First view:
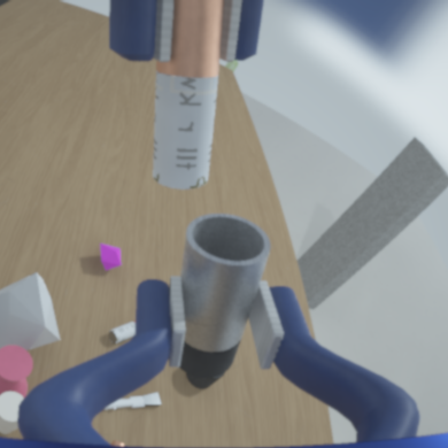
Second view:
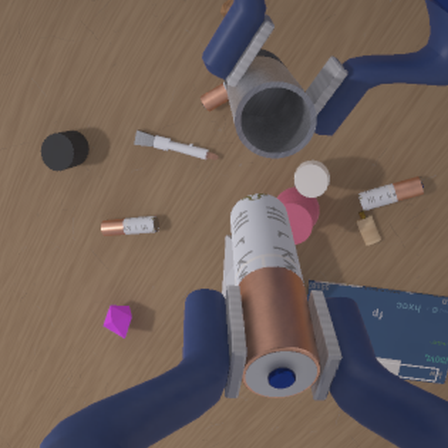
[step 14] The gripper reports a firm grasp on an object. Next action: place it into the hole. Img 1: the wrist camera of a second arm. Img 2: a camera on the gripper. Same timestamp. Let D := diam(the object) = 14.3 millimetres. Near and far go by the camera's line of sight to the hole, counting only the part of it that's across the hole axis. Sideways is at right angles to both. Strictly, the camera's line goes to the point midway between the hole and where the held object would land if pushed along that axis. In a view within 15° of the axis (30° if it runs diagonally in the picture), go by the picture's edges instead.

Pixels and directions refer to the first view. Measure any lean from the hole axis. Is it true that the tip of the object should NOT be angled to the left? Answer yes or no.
no
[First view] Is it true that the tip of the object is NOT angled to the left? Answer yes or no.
yes
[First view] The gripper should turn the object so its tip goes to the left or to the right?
So the tip goes to the left.
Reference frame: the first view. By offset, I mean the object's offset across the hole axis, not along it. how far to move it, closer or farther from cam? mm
closer, 21.1 mm
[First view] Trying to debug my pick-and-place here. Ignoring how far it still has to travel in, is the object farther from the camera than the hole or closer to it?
Farther
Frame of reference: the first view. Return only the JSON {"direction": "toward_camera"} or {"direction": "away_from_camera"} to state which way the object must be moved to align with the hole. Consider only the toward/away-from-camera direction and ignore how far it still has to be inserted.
{"direction": "toward_camera"}
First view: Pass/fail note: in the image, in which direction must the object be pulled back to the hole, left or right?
Right
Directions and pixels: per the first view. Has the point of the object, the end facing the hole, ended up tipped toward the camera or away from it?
Toward the camera
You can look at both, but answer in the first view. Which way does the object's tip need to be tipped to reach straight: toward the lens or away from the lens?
Away from the lens, by 3.4°.
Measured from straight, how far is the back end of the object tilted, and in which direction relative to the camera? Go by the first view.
3.4°, away from the camera
